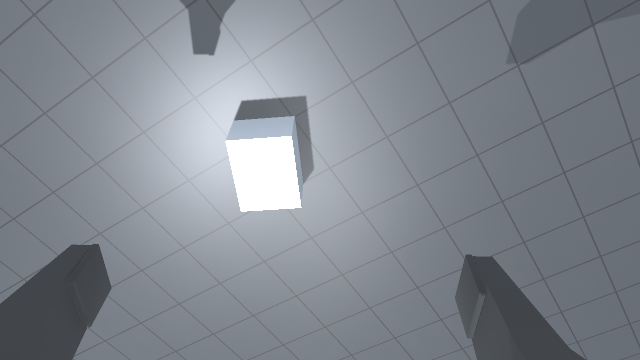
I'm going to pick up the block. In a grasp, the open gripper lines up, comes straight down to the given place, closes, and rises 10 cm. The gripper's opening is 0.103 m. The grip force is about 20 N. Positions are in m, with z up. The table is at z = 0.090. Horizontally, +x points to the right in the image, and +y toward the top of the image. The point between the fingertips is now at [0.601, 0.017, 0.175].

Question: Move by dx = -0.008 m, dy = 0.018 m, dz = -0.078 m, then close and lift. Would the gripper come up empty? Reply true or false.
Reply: true
